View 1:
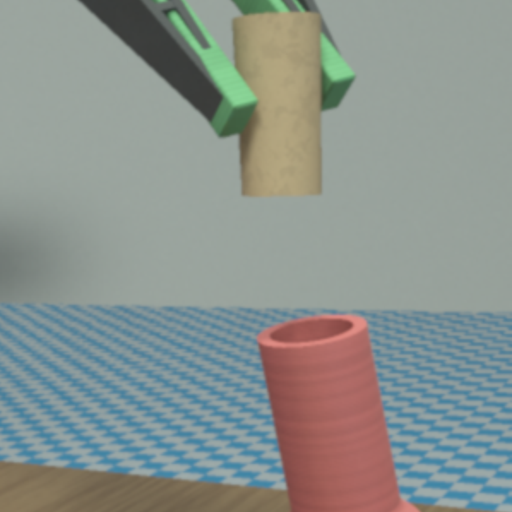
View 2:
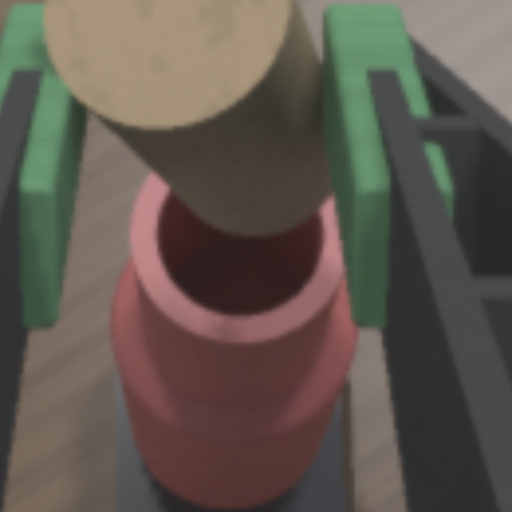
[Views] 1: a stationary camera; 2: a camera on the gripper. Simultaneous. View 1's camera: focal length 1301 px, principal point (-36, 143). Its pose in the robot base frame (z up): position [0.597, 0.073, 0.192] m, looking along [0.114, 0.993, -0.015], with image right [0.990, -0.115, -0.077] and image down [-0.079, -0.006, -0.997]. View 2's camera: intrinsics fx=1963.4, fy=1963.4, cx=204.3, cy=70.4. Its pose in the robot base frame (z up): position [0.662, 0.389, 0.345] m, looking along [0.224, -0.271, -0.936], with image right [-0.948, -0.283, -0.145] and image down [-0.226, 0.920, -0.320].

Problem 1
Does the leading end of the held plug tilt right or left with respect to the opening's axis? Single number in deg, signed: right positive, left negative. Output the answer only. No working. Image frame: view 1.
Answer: -9
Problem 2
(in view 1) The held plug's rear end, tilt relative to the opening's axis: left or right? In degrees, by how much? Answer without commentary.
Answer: 9° right
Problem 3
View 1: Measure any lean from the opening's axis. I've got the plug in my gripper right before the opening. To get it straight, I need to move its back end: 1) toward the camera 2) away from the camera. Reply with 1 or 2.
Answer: 1
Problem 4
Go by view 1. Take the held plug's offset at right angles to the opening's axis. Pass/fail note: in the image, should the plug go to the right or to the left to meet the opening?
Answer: To the right
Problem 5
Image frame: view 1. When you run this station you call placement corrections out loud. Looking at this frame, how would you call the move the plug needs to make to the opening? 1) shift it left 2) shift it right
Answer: 2
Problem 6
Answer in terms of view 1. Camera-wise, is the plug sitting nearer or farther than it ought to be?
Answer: nearer
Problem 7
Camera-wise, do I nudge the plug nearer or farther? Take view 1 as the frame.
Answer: farther
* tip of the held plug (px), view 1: (281, 195)
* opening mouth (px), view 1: (311, 330)
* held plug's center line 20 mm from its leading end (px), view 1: (278, 103)
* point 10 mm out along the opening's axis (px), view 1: (302, 286)
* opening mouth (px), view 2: (240, 233)
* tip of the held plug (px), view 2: (257, 148)
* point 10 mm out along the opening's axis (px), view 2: (241, 209)
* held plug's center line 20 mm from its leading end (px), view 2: (214, 82)
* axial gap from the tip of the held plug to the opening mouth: 30.8 mm
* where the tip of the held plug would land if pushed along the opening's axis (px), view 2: (250, 230)
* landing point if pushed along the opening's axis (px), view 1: (308, 332)
